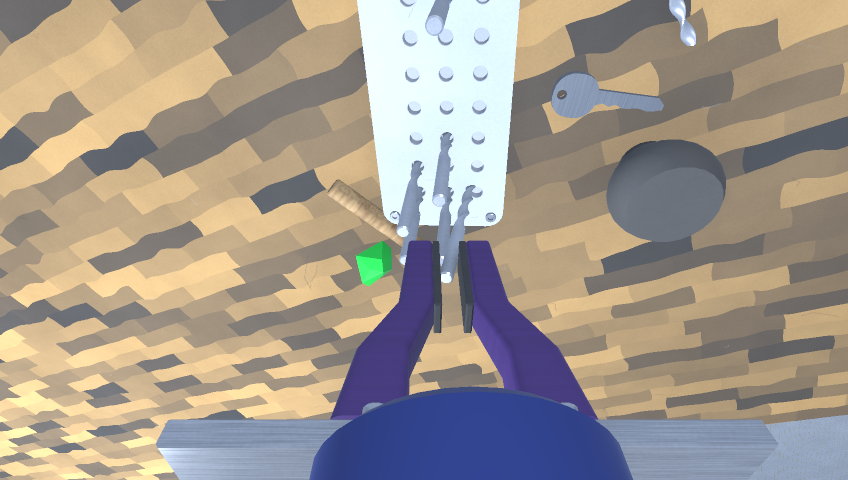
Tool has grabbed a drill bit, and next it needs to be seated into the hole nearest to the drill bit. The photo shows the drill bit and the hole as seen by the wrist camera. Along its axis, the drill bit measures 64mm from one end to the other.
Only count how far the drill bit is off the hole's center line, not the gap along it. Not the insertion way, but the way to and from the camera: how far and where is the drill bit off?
2.9 mm too close to the camera
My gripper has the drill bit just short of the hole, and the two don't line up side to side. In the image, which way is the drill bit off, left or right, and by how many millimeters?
Left, 2.7 mm
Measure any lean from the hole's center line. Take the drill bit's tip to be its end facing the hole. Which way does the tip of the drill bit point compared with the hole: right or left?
Right
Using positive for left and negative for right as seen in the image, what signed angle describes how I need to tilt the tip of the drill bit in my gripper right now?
7°
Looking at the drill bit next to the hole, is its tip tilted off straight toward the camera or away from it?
Its tip is tilted off away from the camera.
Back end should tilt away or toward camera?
away
